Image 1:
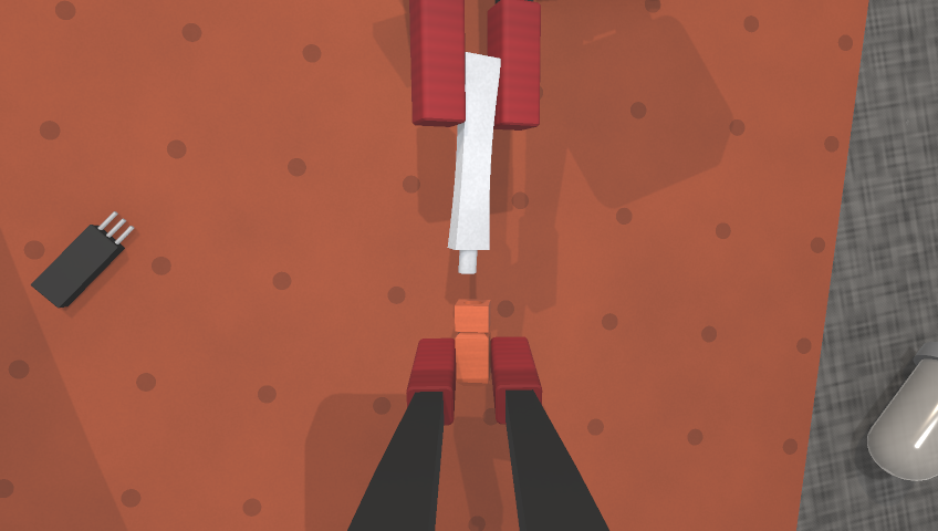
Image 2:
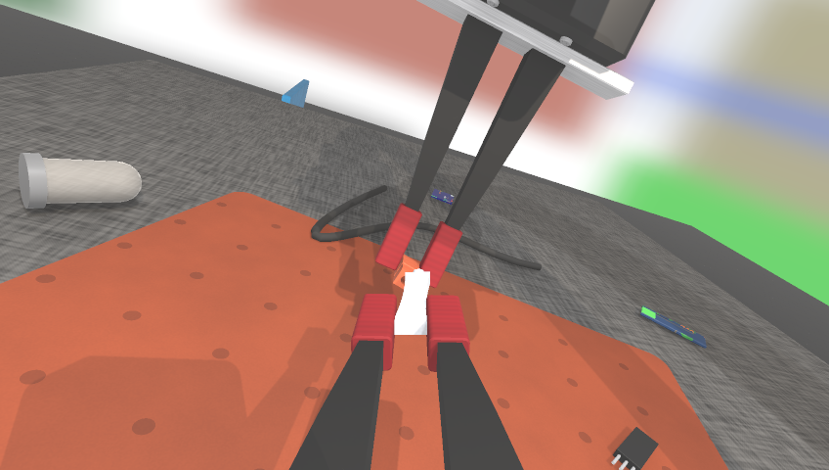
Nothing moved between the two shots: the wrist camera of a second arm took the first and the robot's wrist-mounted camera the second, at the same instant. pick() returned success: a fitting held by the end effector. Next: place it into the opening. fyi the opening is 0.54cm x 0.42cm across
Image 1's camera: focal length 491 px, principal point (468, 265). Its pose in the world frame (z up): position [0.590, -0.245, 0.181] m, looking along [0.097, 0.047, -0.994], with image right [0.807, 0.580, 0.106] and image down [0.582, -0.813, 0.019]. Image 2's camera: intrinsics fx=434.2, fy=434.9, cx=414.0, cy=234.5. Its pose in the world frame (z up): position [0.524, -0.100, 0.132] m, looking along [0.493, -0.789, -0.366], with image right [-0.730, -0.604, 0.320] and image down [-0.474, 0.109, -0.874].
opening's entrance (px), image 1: (473, 302)
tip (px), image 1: (467, 272)
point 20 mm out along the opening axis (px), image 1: (472, 231)
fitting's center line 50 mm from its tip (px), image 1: (478, 71)
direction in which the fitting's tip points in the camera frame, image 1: [-0.06, 0.98, 0.17]
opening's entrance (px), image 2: (406, 281)
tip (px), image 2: (418, 272)
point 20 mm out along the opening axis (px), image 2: (405, 298)
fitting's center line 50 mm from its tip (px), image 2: (411, 322)
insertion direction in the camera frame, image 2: [0.00, -0.25, 0.97]
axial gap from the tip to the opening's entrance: 0.010 m
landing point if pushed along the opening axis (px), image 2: (418, 265)
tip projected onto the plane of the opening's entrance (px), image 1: (467, 310)
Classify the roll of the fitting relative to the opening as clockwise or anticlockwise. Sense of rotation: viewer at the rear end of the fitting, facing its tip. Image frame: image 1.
anticlockwise
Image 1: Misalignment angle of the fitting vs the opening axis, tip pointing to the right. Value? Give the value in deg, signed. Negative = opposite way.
-4
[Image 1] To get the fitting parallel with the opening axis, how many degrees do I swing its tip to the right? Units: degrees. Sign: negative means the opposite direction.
+4
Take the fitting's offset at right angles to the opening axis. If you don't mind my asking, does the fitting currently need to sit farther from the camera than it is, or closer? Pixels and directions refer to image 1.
farther
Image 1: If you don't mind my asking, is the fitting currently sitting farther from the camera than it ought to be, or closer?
closer
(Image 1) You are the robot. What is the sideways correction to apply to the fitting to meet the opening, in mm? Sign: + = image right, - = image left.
+1 mm
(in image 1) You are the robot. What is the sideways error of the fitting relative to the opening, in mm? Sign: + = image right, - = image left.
-1 mm
